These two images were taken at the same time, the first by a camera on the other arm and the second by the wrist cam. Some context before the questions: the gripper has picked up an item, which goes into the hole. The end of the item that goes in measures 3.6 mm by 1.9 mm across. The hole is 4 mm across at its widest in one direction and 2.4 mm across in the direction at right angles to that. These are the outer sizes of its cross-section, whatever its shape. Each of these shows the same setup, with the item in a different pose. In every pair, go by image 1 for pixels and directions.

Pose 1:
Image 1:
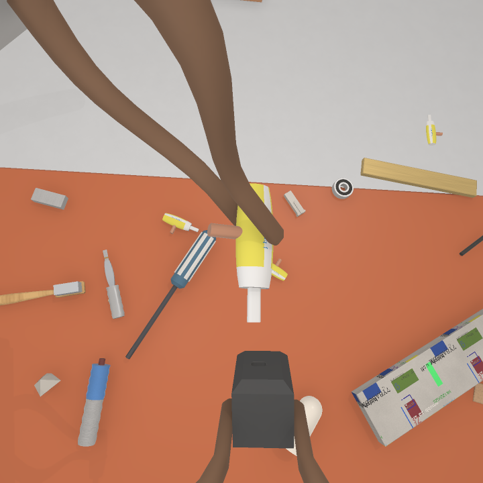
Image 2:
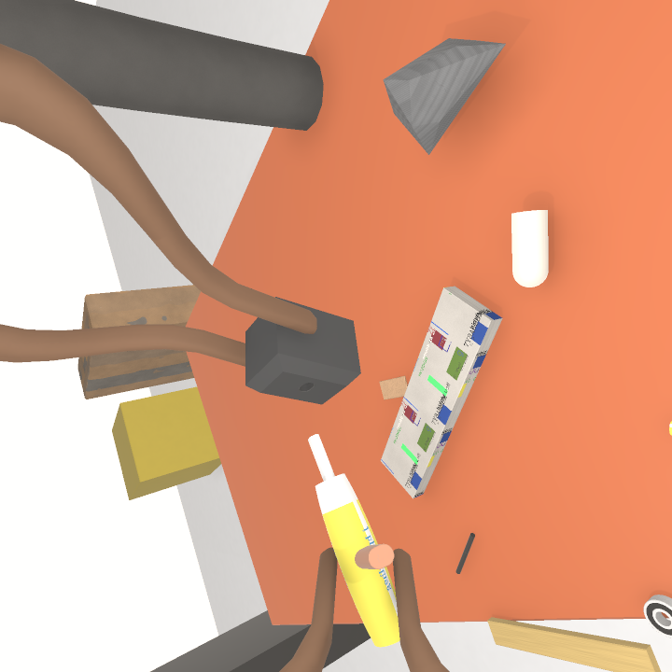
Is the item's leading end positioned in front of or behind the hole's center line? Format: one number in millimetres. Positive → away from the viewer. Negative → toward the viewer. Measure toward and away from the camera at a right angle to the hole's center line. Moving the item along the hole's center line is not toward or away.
0

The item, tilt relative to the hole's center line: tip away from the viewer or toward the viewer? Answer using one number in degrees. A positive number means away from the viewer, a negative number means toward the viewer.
-21

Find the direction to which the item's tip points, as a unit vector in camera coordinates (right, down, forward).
[-0.02, 0.97, -0.23]

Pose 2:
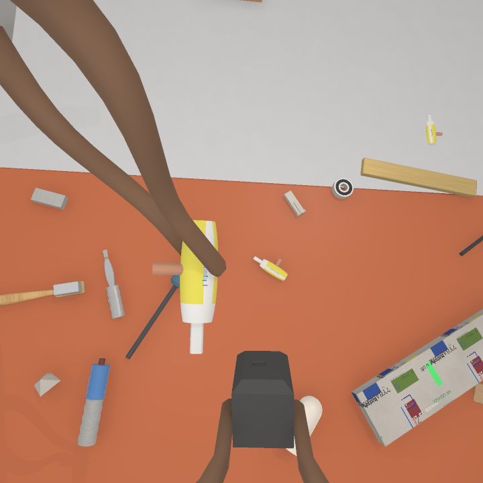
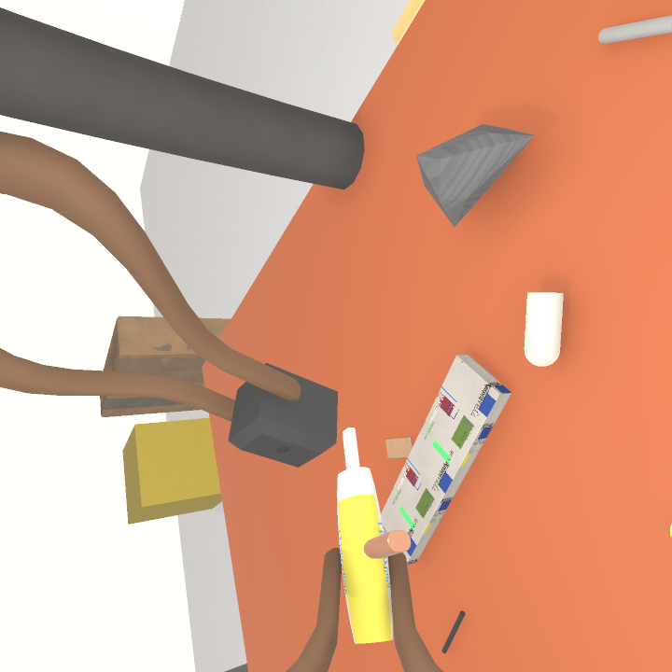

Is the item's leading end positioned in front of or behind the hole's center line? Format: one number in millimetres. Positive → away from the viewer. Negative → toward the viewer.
7

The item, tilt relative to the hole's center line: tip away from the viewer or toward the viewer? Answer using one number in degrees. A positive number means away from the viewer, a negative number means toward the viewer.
-10

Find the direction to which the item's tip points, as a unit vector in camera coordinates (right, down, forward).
[-0.03, 1.00, -0.05]
